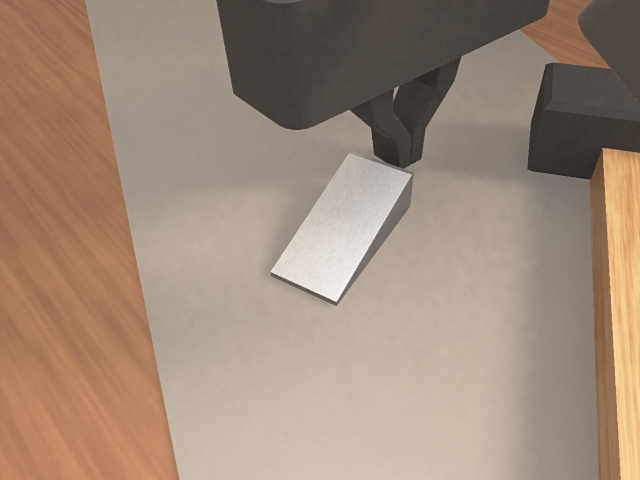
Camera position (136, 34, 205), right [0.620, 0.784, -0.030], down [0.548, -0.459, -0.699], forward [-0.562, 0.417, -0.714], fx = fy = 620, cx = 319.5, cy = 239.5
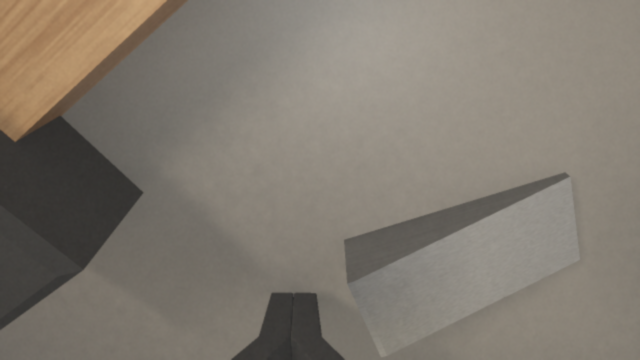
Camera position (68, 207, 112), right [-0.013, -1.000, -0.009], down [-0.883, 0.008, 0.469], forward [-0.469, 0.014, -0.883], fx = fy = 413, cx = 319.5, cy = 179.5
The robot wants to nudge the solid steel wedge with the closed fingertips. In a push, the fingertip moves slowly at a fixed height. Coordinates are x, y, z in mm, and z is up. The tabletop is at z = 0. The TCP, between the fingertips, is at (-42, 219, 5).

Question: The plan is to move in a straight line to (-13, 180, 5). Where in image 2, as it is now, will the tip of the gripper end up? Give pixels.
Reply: (410, 244)

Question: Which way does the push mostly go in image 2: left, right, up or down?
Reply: right

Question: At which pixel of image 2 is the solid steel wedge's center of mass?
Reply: (439, 268)

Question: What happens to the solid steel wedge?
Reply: It slides, and turns clockwise by about 20° (seen from above).

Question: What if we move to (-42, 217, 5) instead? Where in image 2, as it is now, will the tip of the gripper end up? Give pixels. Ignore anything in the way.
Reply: (299, 312)
